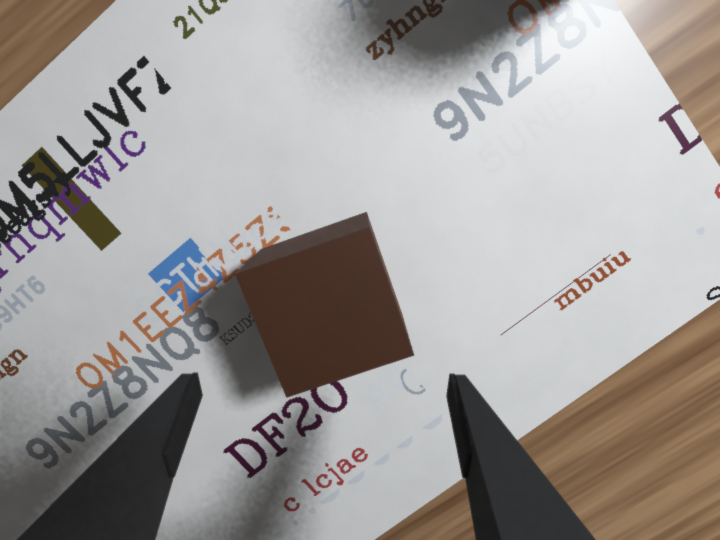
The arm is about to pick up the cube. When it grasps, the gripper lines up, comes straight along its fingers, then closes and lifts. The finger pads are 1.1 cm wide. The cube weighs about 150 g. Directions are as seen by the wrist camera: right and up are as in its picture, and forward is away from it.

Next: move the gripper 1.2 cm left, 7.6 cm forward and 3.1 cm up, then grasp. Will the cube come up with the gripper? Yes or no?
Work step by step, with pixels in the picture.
Open fingertips: (224, 282) and (394, 282)
Their height above the table: 1.3 cm
Way in: a finger hits the cube at (403, 357).
Answer: No
